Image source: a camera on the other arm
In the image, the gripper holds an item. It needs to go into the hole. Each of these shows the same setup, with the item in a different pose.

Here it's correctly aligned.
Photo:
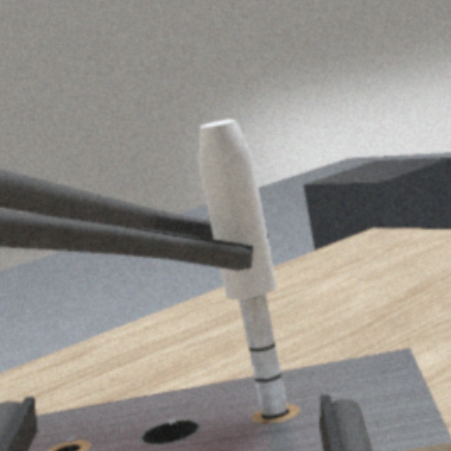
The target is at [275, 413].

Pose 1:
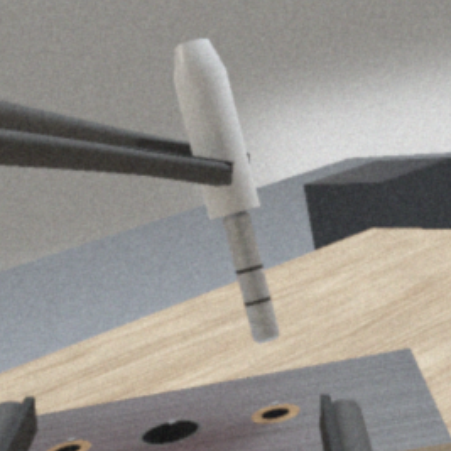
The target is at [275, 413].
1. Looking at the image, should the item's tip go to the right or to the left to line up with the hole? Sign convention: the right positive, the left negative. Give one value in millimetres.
-1.5
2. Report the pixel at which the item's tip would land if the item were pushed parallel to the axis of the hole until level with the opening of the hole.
[281, 413]
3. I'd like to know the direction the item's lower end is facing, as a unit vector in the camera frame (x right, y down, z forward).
[0.25, 0.95, 0.16]

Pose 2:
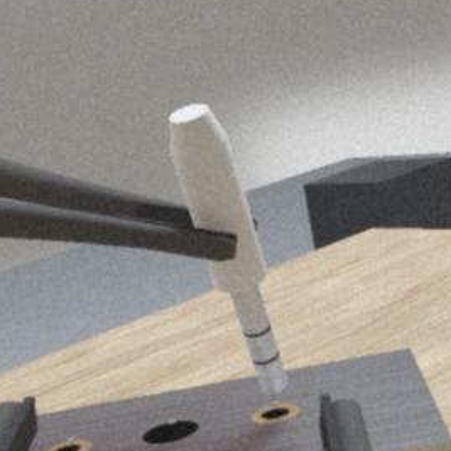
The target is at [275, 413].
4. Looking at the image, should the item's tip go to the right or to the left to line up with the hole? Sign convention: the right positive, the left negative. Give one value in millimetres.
-1.2
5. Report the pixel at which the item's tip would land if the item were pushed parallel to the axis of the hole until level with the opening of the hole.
[281, 418]
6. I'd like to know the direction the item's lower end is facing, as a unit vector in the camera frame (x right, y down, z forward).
[0.27, 0.78, 0.57]

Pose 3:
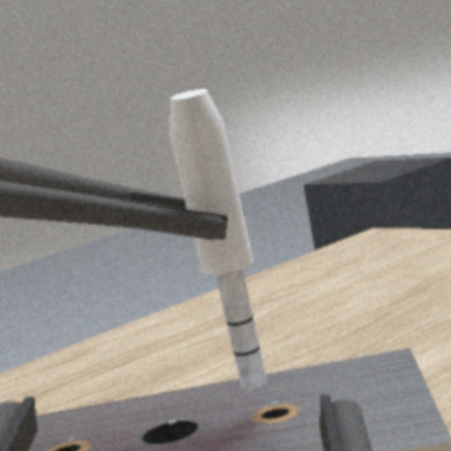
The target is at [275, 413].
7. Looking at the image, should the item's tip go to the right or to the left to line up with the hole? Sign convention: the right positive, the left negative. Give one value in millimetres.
3.5
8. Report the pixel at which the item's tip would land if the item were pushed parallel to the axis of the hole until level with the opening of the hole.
[260, 415]
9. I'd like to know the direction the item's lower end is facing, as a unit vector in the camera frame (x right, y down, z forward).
[0.21, 0.89, 0.40]

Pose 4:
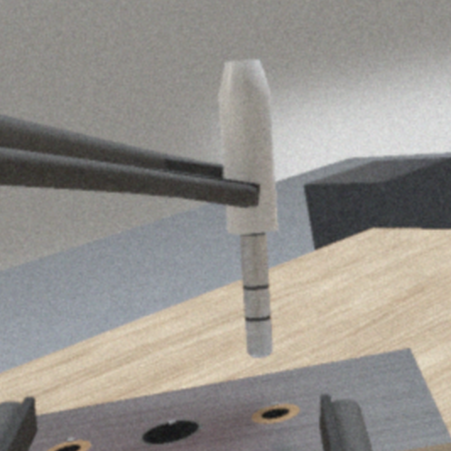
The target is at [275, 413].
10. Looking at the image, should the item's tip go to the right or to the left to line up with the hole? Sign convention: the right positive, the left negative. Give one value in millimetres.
0.9
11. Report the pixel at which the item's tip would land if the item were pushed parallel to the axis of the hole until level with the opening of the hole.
[269, 401]
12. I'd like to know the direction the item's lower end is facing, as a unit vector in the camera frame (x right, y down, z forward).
[0.06, 0.97, 0.25]

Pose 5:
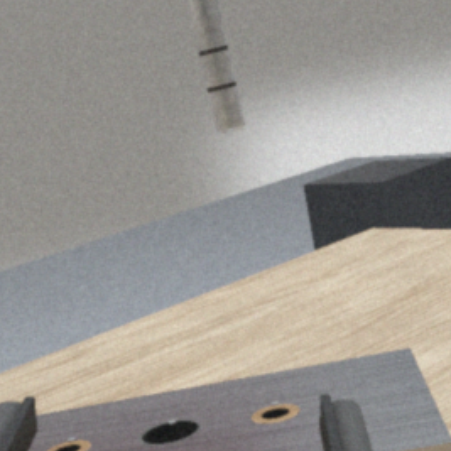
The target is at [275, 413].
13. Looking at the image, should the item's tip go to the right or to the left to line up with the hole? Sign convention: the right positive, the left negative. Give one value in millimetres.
-2.6
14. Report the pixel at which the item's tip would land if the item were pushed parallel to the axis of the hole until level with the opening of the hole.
[286, 411]
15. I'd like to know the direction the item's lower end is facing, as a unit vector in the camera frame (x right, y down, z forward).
[0.23, 0.92, 0.32]

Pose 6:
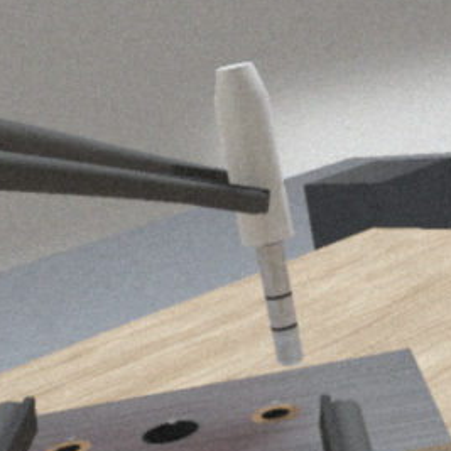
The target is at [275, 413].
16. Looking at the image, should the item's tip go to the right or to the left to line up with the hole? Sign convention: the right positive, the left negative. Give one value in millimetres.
-6.0
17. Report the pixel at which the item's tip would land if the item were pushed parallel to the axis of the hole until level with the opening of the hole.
[299, 406]
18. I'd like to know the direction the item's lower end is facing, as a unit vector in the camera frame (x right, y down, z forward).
[0.20, 0.92, 0.34]

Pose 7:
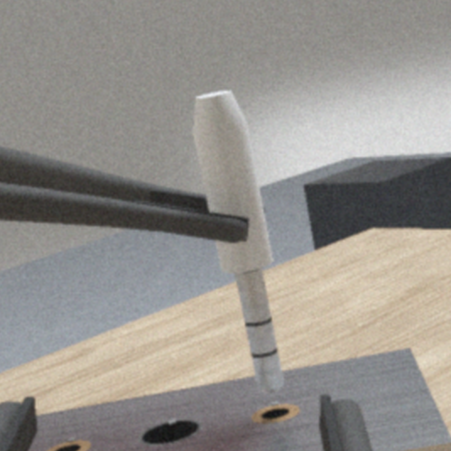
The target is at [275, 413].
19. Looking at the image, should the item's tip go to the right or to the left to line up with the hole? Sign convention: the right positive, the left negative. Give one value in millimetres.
-0.3
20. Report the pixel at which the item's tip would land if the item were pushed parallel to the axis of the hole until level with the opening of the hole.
[276, 413]
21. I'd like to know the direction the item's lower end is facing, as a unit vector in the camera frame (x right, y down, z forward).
[0.19, 0.92, 0.33]
